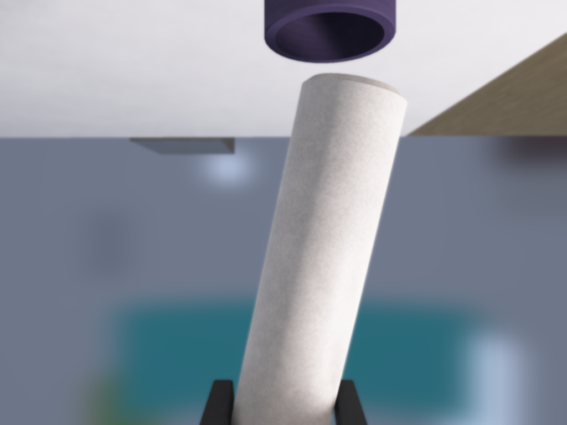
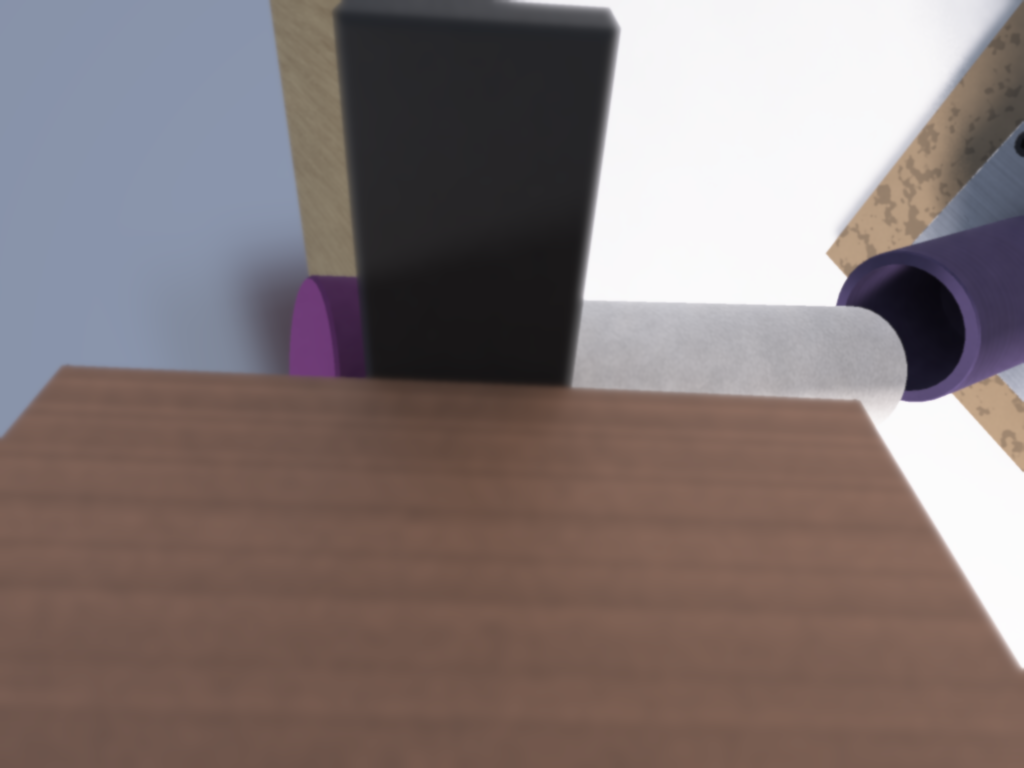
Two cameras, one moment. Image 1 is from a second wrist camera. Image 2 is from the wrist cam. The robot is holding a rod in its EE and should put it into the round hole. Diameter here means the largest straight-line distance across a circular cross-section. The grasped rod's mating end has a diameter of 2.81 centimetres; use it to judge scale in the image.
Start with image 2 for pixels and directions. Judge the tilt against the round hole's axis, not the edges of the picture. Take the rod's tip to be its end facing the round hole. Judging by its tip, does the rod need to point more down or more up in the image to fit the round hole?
up
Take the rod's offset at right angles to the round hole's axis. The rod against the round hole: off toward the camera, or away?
away
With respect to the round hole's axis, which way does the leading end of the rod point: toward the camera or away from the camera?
away
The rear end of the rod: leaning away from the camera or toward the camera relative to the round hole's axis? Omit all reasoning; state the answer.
toward
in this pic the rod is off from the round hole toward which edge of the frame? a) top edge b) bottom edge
b
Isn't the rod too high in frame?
No
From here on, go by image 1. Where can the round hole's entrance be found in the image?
(328, 39)
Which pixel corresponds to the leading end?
(355, 87)
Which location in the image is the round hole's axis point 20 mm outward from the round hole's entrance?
(328, 113)
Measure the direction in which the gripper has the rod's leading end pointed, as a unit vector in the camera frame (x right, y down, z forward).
[0.21, -0.97, -0.10]
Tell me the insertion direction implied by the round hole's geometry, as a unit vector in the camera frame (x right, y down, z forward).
[0.00, -1.00, -0.01]
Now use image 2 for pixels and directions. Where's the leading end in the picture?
(852, 370)
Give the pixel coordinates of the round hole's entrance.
(899, 328)
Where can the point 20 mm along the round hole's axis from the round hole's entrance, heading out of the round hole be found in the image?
(838, 349)
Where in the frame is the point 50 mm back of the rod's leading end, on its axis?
(677, 376)
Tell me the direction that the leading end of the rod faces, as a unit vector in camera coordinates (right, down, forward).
[0.89, -0.03, 0.46]
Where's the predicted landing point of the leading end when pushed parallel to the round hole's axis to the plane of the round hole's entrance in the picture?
(891, 355)
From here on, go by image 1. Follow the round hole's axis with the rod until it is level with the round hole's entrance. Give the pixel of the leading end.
(355, 37)
